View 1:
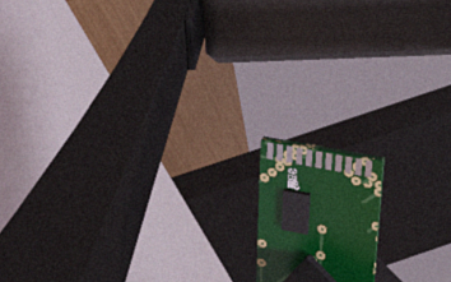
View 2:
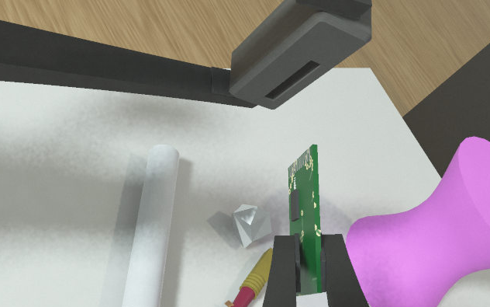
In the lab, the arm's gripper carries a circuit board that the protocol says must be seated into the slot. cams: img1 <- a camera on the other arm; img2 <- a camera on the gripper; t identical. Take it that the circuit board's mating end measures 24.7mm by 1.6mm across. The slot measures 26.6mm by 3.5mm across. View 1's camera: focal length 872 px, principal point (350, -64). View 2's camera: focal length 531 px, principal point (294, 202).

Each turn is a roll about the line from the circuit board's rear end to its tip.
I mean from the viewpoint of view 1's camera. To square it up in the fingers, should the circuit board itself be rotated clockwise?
Yes

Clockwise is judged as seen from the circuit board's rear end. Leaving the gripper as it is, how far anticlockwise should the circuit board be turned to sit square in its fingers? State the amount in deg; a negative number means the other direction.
17
